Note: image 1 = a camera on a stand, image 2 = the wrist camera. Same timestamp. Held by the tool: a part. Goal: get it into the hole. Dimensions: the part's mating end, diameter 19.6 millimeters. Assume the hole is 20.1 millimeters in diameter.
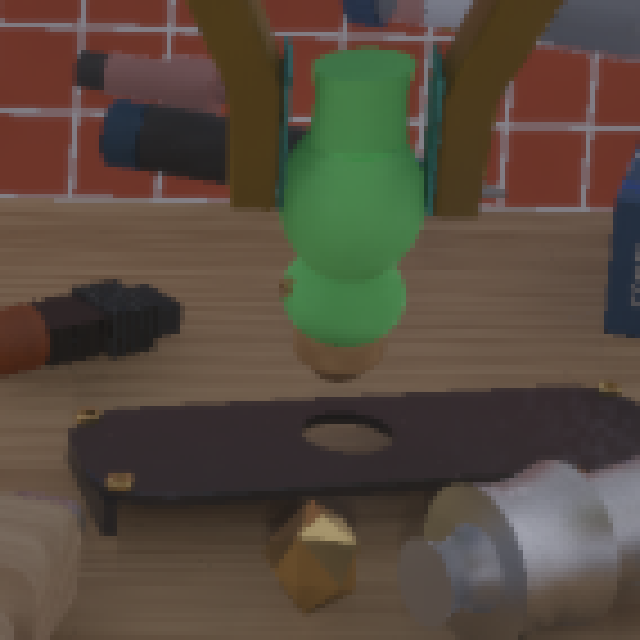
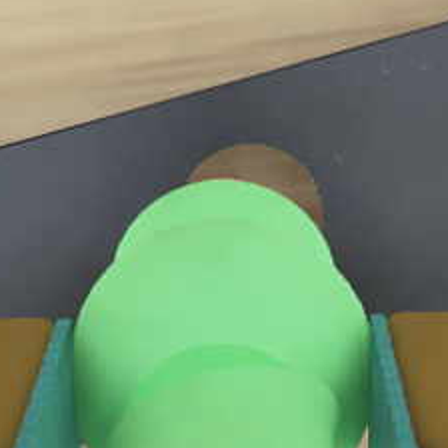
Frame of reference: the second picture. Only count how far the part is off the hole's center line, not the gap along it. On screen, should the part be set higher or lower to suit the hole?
higher
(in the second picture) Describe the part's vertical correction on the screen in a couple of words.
Move it up
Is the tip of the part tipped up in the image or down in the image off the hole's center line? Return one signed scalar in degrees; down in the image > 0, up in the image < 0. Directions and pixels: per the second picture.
-14
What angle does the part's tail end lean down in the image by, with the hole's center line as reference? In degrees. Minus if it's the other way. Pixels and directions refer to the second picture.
14
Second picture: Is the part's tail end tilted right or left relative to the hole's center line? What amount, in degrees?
0°
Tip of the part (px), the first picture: (336, 368)
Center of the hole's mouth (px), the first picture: (348, 432)
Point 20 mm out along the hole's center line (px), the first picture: (355, 340)
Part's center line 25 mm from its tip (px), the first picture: (345, 267)
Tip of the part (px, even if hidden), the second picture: (224, 242)
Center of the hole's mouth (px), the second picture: (251, 218)
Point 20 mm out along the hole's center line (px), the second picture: (254, 225)
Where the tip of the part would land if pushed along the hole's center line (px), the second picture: (224, 235)
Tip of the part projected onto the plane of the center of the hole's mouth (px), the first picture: (331, 435)
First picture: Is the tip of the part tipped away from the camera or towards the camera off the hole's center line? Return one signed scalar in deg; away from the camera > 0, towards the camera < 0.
14
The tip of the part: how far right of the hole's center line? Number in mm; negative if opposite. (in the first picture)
-3.5
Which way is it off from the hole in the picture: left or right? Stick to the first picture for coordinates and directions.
Left
